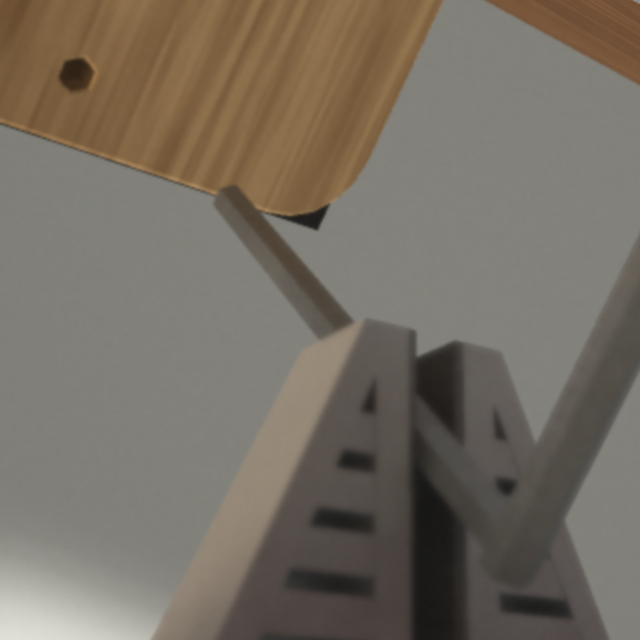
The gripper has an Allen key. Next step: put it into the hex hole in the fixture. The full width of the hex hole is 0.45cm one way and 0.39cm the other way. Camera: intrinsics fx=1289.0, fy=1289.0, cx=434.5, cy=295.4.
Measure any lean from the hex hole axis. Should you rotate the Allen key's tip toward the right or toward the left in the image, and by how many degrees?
Toward the left, 6°

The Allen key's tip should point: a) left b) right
a

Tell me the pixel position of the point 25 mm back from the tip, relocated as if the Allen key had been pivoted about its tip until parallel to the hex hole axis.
(326, 287)

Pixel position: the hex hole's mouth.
(77, 74)

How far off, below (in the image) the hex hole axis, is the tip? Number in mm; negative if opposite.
9.9

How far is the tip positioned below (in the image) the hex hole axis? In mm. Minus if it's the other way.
9.9

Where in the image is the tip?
(229, 199)

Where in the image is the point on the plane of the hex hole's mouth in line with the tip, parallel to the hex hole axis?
(159, 138)

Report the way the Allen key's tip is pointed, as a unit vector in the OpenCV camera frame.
[-0.41, -0.40, 0.82]

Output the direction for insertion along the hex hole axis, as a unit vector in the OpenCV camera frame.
[-0.51, -0.40, 0.76]

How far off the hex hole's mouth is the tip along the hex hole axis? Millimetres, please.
22.8 mm

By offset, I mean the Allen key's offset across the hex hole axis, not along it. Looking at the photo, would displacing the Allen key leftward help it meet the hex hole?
Yes

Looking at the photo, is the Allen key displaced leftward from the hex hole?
No

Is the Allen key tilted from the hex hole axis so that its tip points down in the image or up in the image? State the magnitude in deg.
1° down

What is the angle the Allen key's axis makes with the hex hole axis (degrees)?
6
